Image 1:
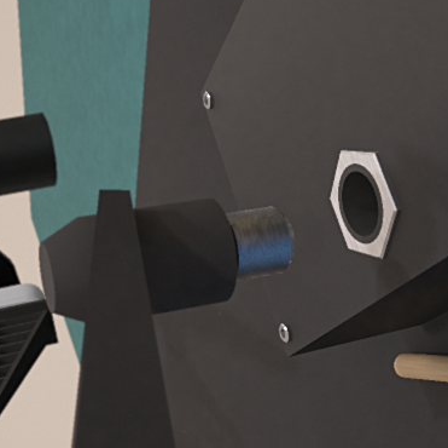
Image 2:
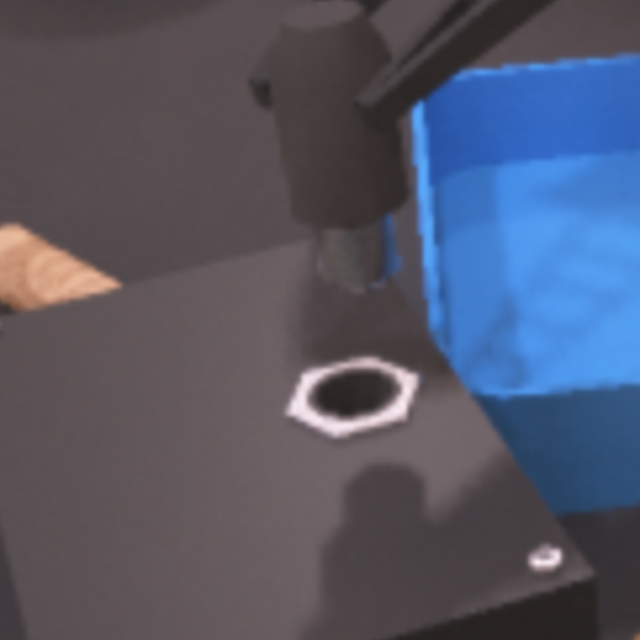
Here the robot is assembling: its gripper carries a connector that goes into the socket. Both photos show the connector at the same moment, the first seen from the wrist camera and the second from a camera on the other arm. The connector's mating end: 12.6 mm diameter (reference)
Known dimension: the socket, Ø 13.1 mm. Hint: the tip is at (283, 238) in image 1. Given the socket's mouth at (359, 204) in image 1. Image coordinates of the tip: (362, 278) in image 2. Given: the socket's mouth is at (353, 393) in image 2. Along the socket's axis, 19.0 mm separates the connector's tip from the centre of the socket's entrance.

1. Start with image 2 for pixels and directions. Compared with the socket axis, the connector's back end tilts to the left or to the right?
Left
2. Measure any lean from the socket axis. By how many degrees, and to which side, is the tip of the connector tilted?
2° to the right
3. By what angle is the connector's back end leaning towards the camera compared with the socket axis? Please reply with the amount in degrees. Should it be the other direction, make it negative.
-2
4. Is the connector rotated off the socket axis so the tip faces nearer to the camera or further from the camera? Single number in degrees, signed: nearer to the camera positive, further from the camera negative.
2
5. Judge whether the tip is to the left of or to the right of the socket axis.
Right
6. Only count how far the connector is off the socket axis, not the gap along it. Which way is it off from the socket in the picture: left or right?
Right
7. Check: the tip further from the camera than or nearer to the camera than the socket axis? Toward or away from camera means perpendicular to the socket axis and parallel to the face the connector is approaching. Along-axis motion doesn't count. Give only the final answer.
Further
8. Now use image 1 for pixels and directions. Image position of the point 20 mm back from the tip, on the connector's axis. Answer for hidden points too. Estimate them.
(184, 255)
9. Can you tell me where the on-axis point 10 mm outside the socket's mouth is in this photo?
(313, 213)
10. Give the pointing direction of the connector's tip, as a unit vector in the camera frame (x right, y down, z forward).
[0.96, -0.16, 0.24]
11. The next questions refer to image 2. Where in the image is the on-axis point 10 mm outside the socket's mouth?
(346, 341)
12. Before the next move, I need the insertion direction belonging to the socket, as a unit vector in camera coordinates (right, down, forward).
[0.01, 0.86, 0.51]
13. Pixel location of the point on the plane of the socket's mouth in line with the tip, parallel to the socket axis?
(375, 378)
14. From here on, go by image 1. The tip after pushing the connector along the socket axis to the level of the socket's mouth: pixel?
(373, 220)
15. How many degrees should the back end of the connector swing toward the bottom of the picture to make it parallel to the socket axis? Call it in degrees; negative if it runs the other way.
2
